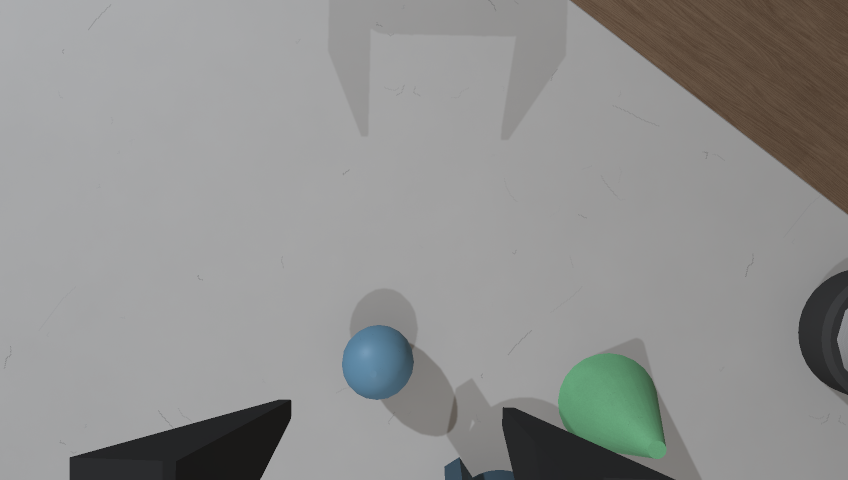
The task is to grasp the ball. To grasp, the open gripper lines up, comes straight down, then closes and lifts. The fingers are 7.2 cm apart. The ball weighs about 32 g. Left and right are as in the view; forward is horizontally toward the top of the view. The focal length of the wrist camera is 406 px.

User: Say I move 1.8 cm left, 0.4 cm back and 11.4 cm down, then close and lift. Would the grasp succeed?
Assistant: No

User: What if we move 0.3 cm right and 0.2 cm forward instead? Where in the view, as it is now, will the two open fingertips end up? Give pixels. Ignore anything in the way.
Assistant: (300, 404) and (511, 412)

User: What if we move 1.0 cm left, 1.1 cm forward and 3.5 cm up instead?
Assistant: (204, 424) and (486, 434)
